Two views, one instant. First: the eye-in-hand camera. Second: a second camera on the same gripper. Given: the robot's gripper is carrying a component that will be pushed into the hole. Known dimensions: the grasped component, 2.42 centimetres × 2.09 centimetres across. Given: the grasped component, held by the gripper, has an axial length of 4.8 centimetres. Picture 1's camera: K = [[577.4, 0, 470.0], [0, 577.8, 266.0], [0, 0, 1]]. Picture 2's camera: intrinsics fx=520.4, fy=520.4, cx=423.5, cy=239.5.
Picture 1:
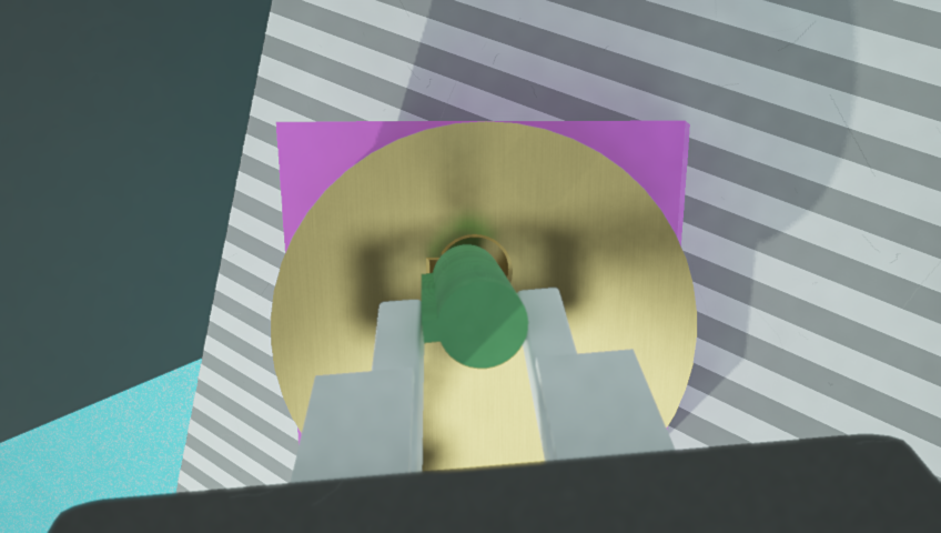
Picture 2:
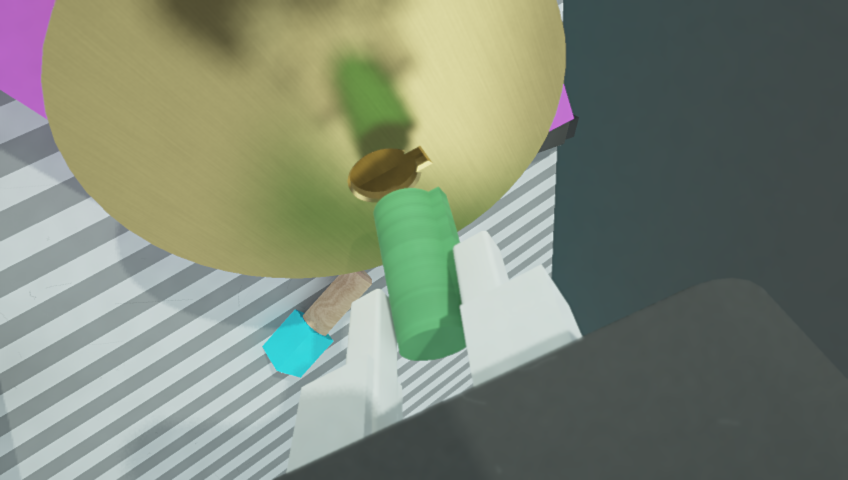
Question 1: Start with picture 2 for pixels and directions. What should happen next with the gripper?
Tilt the component's back end 3° to the right, pivoting on its leading end. Twist it 4° clockwise, as seen from its back end. Move the component 3.3 mm to the left. Then push it straight in.
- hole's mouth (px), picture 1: [474, 272]
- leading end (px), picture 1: [466, 278]
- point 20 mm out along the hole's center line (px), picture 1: [476, 286]
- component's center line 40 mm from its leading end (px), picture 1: [479, 316]
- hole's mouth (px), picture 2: [385, 176]
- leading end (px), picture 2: [405, 209]
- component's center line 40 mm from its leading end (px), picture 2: [431, 319]
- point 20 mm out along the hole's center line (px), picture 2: [398, 221]
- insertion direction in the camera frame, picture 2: [-0.25, -0.78, 0.58]
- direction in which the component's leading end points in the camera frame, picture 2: [-0.20, -0.80, 0.57]
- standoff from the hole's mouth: 15.7 mm
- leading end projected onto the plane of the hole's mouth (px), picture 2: [394, 175]
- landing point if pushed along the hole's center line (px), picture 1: [465, 267]
